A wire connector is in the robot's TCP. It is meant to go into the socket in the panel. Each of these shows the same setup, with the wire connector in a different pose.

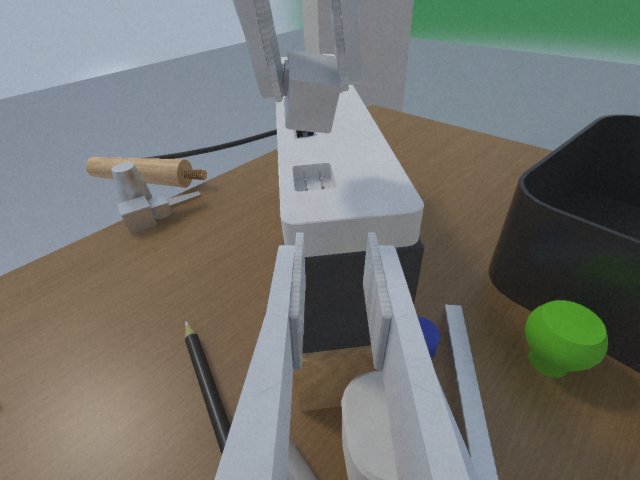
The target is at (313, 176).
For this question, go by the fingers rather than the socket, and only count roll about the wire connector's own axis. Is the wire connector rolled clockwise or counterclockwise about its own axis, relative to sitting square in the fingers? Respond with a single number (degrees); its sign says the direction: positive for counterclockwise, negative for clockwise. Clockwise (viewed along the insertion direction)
2
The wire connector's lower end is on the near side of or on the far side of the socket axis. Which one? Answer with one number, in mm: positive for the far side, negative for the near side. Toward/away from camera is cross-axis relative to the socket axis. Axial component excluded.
-1.5
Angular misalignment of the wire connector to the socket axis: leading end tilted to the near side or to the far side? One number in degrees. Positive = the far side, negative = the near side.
9
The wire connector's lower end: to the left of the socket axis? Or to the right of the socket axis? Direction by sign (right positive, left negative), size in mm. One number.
-1.0

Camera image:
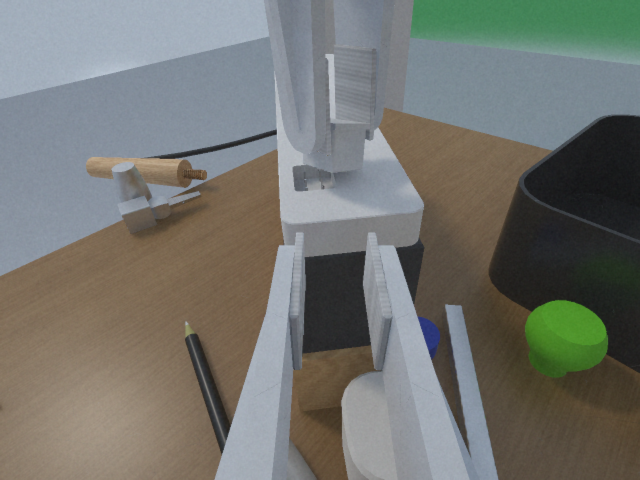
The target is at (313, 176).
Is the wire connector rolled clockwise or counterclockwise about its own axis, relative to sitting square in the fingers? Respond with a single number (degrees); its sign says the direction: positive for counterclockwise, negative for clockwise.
-1
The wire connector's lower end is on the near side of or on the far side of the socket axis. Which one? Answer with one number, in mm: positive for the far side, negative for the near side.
0.4
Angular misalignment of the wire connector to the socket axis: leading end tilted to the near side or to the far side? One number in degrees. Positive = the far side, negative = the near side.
-17
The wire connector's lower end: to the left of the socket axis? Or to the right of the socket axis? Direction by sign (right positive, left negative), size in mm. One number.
6.9

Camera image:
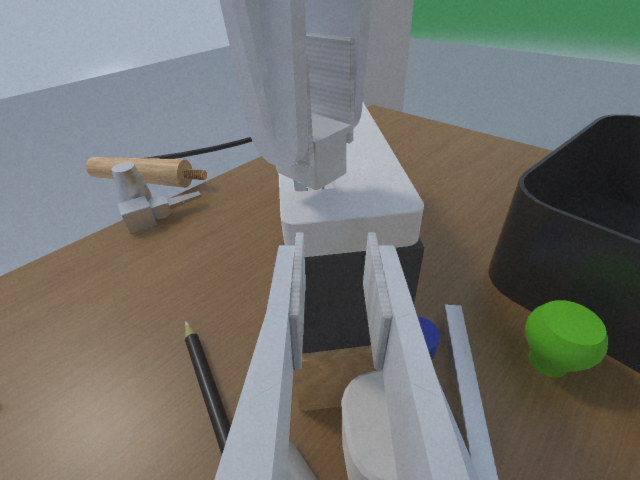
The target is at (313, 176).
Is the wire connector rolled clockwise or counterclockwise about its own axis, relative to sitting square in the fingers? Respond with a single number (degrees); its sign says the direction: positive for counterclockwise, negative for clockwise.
-4
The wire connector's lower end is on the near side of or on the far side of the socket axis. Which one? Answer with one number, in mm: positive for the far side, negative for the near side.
-14.4
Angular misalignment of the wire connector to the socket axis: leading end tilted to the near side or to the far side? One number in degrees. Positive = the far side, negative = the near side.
0
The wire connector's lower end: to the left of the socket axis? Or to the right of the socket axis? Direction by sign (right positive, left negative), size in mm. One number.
-0.6

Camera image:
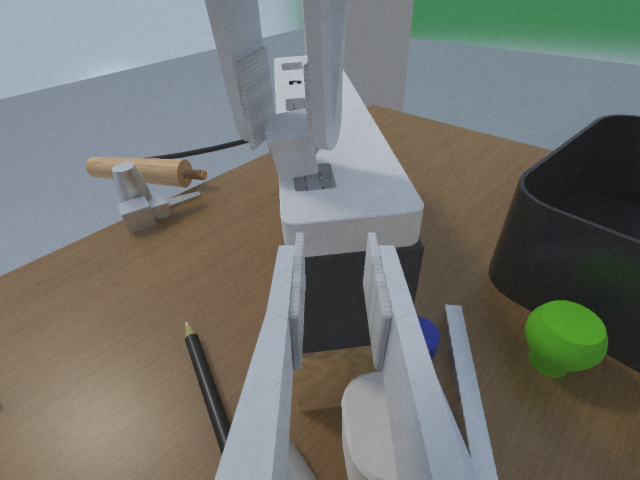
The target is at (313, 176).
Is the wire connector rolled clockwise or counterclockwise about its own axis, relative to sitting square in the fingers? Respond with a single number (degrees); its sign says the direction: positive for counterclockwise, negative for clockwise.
24
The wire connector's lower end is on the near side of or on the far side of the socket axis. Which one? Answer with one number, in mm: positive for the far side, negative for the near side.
6.2
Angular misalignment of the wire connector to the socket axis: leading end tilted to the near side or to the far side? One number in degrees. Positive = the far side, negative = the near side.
5
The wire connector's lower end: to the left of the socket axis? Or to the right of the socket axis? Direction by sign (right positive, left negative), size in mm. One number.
-5.6

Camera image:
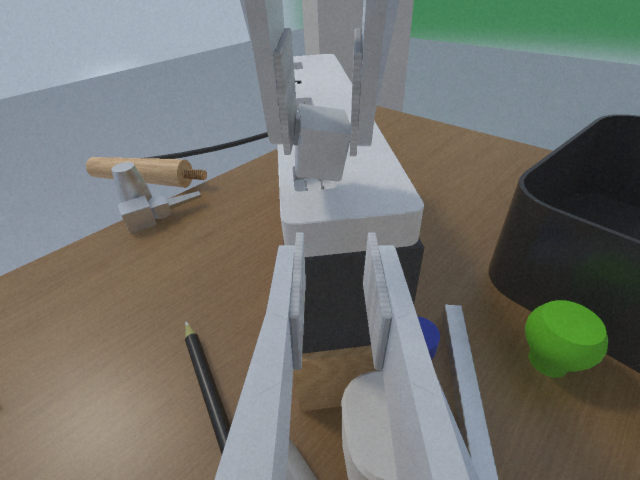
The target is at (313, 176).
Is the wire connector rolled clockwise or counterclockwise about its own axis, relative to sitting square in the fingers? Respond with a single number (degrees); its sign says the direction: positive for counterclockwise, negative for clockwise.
9
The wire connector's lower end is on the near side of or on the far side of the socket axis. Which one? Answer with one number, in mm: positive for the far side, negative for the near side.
-11.4
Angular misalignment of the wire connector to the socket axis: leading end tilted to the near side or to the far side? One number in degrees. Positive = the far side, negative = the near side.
-1
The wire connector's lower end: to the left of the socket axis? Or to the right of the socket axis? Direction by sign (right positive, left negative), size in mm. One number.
1.4

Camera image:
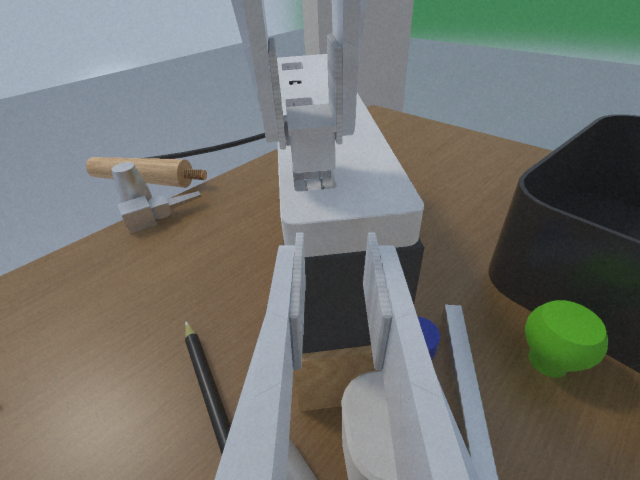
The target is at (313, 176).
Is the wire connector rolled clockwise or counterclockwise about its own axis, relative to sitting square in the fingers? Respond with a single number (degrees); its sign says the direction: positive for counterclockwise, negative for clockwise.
0
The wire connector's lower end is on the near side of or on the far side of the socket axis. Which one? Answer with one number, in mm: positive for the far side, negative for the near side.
0.0
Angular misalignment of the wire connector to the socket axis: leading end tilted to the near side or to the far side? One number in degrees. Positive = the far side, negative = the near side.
0
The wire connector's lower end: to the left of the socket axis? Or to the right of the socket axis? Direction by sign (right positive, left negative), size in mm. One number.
0.0

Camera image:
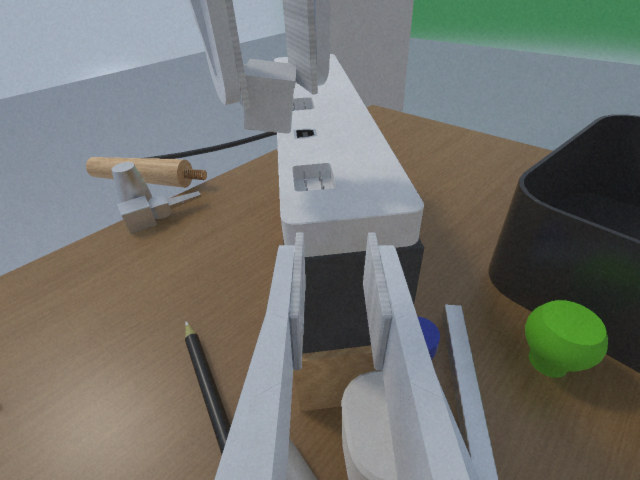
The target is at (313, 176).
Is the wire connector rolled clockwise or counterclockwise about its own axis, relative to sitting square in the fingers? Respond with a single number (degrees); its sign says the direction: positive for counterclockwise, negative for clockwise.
-23
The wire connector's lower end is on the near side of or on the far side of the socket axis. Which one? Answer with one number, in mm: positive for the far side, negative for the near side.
-0.8
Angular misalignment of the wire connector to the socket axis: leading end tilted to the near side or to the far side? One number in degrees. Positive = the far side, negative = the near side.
-1
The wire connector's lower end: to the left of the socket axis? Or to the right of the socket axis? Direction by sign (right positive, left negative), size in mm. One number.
-13.3

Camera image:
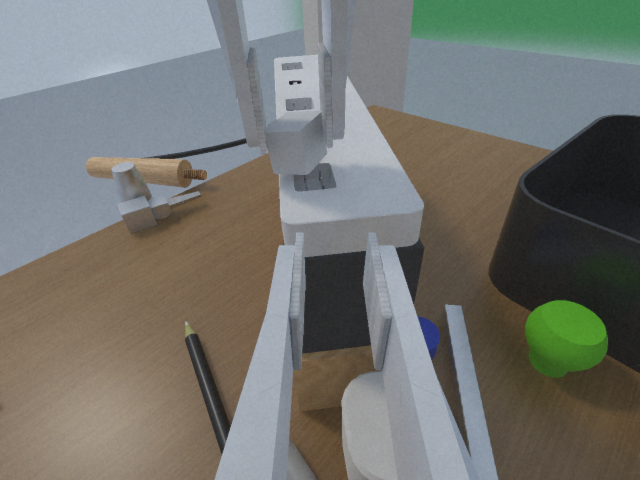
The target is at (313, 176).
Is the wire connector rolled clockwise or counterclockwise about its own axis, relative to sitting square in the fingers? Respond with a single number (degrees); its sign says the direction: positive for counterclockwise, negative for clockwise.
-29
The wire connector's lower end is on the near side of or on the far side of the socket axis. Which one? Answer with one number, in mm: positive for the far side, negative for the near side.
3.8
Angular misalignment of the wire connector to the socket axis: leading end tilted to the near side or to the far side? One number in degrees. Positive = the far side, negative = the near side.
-5
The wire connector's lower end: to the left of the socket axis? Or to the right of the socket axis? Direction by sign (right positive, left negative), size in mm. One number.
-4.1
